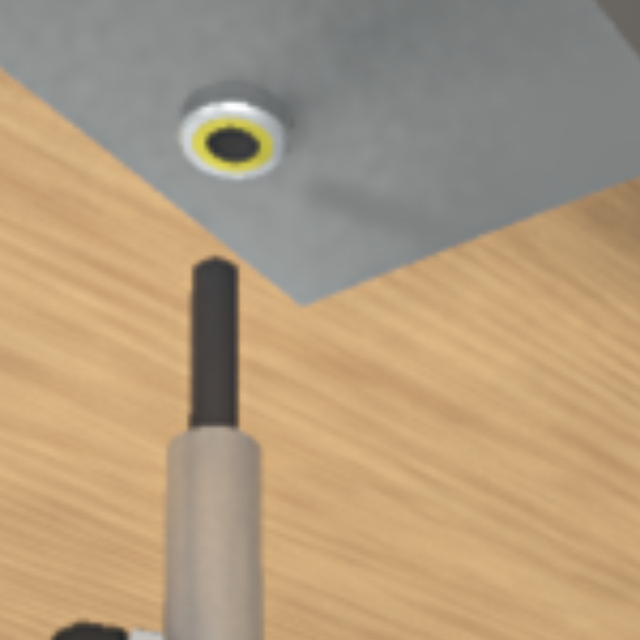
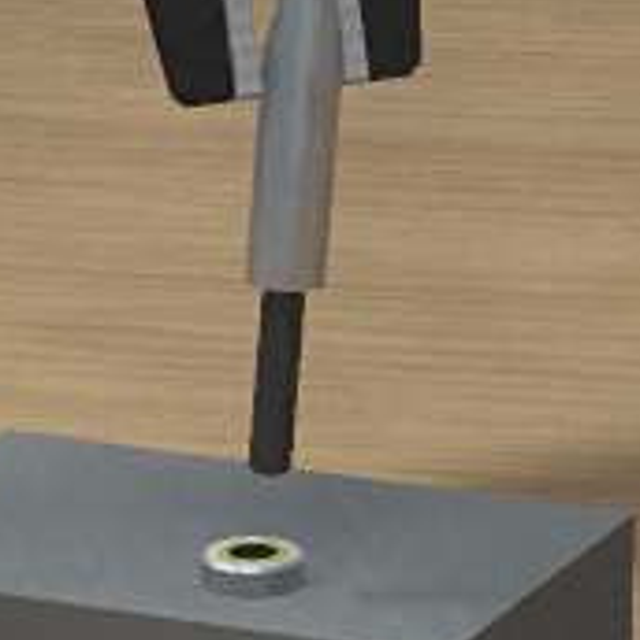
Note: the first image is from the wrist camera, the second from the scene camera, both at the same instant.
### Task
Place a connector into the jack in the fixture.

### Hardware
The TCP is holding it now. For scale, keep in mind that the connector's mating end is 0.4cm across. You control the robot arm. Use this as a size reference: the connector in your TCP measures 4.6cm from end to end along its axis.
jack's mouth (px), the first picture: (232, 145)
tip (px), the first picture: (215, 266)
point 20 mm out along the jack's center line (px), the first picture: (208, 337)
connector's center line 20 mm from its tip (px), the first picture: (213, 474)
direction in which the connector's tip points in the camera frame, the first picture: [-0.02, -0.90, 0.43]
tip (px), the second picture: (269, 472)
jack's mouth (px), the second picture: (252, 552)
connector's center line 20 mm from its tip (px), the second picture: (286, 260)
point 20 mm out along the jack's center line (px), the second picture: (251, 344)
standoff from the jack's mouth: 9 mm
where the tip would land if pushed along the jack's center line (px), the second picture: (269, 568)
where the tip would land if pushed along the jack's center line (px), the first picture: (226, 182)
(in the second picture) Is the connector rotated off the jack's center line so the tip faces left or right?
left
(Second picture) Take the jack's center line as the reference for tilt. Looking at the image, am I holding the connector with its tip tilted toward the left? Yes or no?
Yes
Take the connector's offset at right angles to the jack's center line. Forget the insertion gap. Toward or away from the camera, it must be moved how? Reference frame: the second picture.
Away from the camera
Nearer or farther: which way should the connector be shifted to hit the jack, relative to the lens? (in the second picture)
Farther
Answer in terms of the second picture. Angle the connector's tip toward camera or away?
away
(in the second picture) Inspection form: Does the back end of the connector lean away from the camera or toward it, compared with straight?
The back end leans 2° away from the camera.
